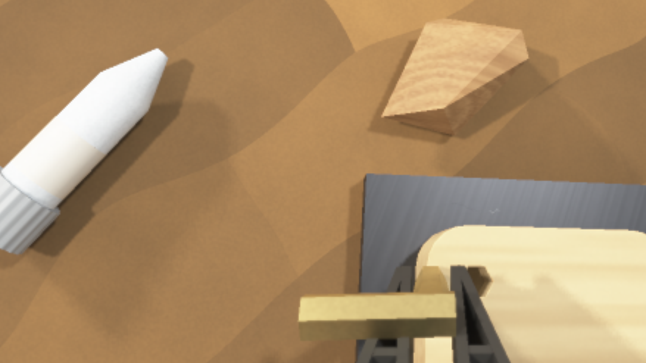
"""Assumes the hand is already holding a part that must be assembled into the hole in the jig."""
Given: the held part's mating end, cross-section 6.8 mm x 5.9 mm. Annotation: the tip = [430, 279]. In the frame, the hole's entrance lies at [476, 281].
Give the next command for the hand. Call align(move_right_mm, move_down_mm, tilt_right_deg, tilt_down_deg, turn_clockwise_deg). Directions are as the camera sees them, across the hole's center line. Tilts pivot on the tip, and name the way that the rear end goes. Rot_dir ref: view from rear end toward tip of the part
align(10.6, 0.5, 9, -4, 3)
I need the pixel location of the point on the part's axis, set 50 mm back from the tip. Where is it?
[431, 310]
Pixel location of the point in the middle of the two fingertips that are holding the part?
[431, 298]
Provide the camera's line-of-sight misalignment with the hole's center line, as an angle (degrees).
13°
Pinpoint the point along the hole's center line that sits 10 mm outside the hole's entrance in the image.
[487, 282]
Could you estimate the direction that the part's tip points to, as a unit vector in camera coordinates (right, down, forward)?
[0.00, 0.21, 0.98]
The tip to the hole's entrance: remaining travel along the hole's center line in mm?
Unclear when looking along the axis: probably 0 to 5 mm. A side view would settle it.
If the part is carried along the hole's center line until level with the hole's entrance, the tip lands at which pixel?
[430, 279]
